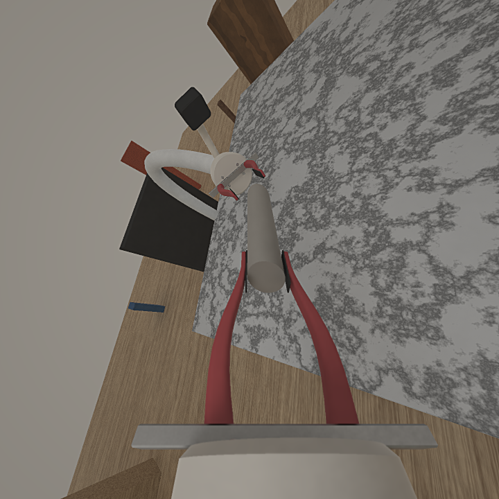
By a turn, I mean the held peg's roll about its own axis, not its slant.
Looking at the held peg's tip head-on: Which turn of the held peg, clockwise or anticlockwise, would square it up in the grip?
anticlockwise

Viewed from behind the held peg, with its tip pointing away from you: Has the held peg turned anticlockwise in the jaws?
yes

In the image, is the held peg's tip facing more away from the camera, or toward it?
away
